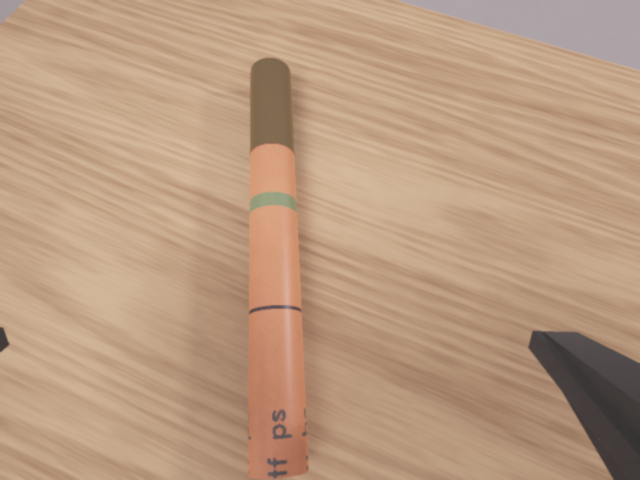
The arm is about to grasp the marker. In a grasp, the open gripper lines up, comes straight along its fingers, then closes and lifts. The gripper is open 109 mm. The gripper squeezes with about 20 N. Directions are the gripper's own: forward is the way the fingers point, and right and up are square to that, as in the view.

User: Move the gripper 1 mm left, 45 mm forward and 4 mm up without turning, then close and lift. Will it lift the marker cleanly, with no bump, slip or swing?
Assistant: No
